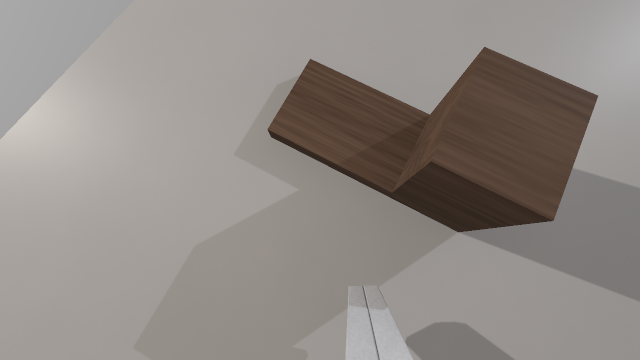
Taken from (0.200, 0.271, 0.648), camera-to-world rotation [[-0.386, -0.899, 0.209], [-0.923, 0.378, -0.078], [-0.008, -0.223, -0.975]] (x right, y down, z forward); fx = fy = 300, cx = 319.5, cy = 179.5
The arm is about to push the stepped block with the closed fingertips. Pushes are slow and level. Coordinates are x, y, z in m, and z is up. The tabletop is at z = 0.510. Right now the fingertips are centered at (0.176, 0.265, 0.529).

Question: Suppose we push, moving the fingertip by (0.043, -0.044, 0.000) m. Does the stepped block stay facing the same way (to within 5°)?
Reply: No.

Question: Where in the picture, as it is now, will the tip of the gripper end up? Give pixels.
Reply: (415, 156)

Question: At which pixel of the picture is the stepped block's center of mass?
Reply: (435, 148)

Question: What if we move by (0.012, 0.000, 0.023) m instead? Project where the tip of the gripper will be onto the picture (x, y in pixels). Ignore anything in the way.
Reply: (356, 277)

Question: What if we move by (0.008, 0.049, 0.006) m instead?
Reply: (225, 338)
